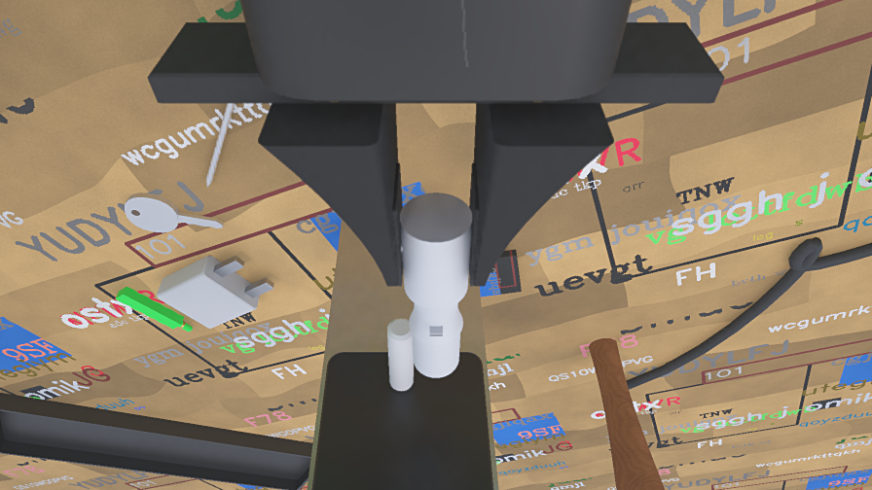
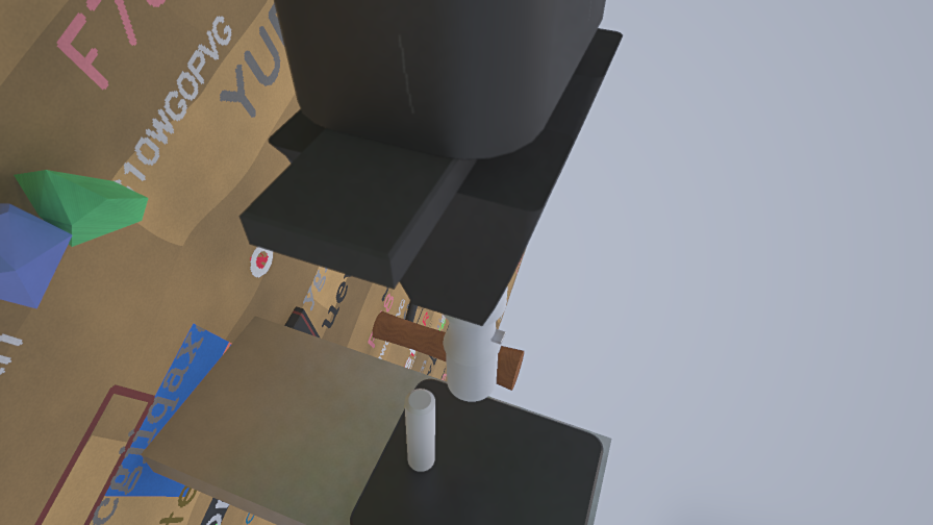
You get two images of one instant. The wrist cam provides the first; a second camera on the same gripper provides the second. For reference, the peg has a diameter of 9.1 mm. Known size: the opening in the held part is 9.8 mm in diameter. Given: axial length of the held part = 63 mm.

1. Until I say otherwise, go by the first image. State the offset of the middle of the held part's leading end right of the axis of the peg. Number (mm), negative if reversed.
12
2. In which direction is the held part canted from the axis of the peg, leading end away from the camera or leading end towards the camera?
towards
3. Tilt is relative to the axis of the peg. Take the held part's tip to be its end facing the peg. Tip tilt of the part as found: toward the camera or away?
As found, the tip is tilted 1.8° toward the camera.
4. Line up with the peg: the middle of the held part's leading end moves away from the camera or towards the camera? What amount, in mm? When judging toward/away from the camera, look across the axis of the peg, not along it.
12 mm away
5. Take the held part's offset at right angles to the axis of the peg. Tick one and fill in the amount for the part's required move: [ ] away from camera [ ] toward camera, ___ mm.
Away from camera, 12 mm
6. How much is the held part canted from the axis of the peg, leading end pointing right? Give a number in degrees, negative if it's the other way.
2.2
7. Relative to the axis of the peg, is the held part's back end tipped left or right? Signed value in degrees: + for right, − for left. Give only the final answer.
-2.2
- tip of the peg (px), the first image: [400, 327]
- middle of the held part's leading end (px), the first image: [436, 357]
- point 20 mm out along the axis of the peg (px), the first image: [399, 291]
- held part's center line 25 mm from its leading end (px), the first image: [436, 311]
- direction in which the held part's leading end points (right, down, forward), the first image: [0.00, 0.69, 0.72]
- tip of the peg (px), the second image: [419, 399]
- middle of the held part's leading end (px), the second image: [471, 380]
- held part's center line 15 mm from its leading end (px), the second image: [471, 351]
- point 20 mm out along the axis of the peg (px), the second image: [418, 359]
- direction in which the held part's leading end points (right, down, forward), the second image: [0.00, 0.69, 0.72]
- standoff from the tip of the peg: 1 mm
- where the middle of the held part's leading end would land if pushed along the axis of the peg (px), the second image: [471, 381]
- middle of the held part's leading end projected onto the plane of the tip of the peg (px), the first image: [435, 358]
